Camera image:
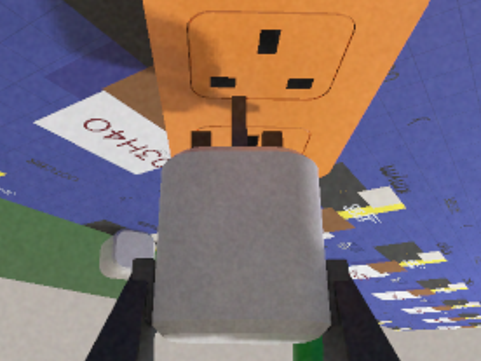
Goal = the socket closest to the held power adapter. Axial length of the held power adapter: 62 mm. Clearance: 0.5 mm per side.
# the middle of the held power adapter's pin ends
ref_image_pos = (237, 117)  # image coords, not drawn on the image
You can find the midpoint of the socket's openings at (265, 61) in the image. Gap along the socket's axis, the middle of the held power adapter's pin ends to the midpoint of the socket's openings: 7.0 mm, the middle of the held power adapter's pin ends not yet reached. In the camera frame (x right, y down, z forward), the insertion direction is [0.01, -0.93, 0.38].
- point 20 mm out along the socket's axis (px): (267, 127)
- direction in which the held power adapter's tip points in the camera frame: [0.01, -0.93, 0.38]
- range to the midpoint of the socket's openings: 12.5 cm
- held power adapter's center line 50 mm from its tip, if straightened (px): (239, 288)
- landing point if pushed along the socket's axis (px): (237, 96)
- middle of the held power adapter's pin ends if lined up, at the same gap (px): (266, 83)

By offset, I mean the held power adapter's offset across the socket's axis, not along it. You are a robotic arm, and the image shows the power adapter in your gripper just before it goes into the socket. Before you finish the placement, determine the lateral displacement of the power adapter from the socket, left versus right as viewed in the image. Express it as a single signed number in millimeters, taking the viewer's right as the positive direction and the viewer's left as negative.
-8 mm

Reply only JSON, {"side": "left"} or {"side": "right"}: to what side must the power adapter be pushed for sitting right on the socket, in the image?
{"side": "right"}

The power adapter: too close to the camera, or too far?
Too far

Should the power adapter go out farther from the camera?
No

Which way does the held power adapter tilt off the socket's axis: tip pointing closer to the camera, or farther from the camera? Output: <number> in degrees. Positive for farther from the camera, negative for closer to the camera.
0
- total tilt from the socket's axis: 0 degrees
